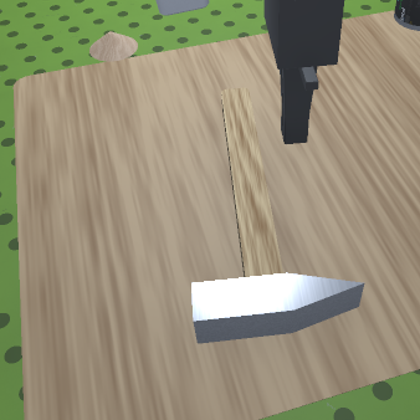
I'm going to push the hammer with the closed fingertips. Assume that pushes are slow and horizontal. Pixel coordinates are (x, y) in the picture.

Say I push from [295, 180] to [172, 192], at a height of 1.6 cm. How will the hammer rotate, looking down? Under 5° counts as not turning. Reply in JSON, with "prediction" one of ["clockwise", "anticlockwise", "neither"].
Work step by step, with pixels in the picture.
In the picture, it goes mostly left.
The center of mass is at [260, 288].
The push's line passes above the center of mass.
Pushing left, above the center of mass, turns it counterclockwise.
Answer: {"prediction": "anticlockwise"}
